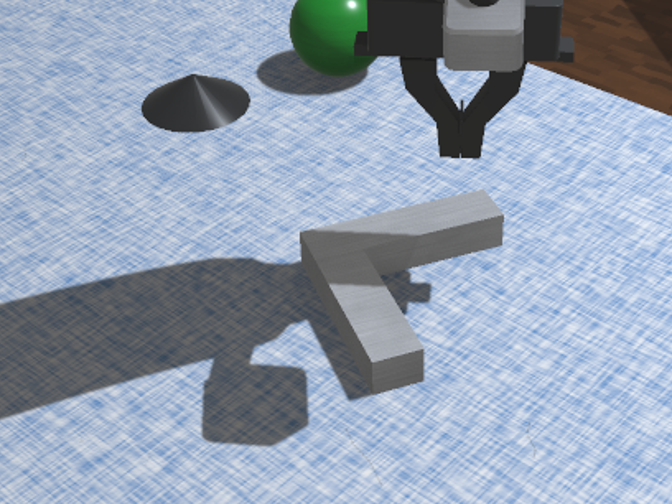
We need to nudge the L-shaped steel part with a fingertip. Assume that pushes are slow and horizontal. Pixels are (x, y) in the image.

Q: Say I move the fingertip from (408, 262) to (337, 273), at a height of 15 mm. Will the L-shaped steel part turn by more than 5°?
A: No
